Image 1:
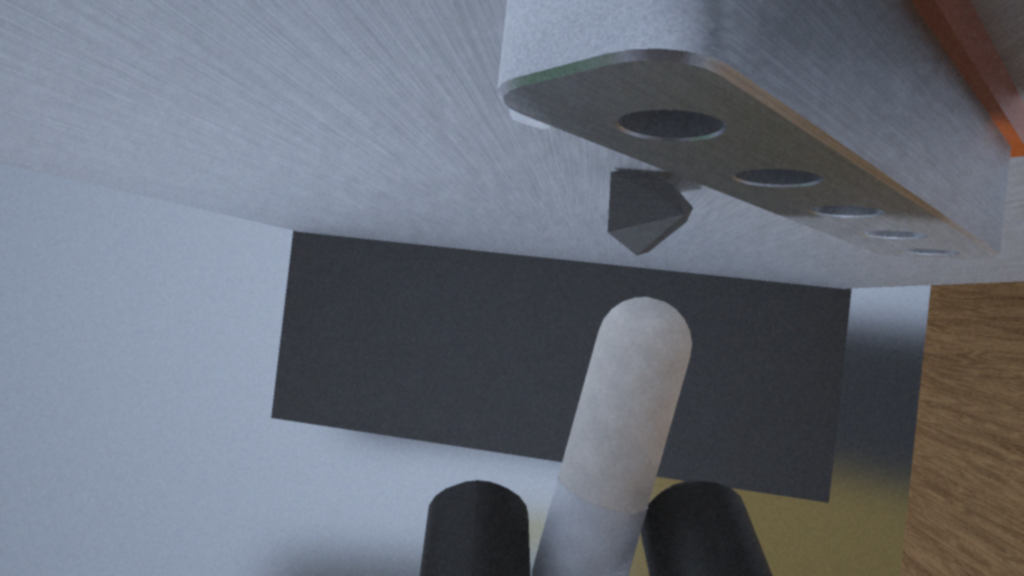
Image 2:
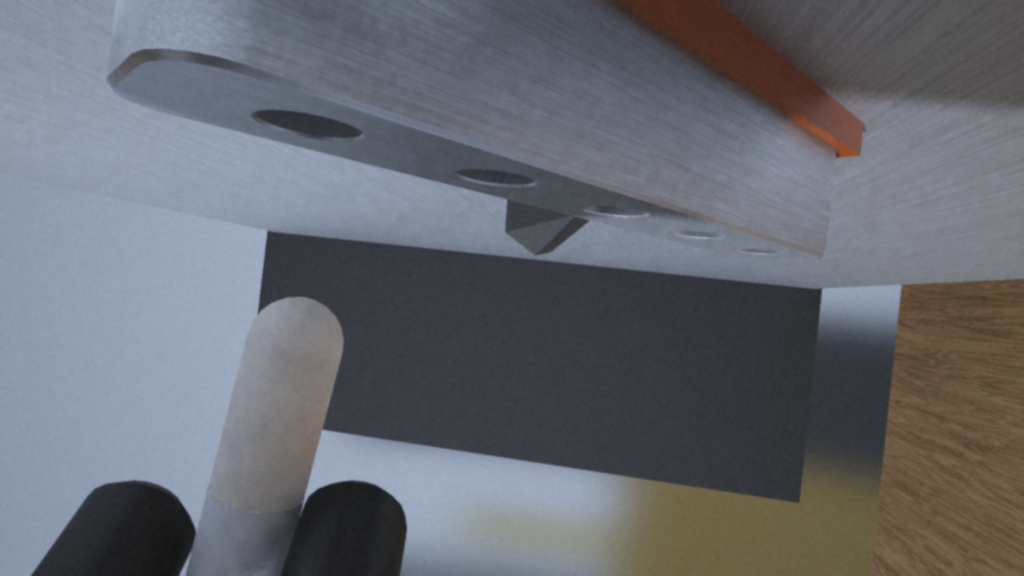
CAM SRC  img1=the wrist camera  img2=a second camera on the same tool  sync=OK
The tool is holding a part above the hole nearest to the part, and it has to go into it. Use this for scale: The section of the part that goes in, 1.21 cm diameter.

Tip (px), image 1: [656, 299]
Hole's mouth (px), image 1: [669, 126]
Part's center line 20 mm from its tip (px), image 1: [615, 444]
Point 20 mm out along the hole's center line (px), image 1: [652, 283]
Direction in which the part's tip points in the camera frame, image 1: [0.26, -0.96, -0.04]
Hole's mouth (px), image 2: [309, 126]
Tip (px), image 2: [307, 299]
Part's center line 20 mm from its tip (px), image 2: [269, 444]
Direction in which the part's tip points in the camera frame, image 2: [0.26, -0.96, -0.04]
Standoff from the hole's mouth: 22.0 mm
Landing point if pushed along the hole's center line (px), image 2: [326, 133]
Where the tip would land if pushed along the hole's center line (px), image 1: [674, 133]
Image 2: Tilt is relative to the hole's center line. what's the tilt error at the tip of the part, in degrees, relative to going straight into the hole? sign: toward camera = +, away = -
+5.6°
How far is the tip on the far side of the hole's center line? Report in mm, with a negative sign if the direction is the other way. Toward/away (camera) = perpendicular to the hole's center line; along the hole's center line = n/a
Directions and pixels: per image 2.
2.2
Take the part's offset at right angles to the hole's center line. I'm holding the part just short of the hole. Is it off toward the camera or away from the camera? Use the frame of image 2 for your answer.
It's off away from the camera.
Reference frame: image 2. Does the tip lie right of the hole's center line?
Yes
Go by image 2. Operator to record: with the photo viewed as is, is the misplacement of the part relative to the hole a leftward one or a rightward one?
Rightward
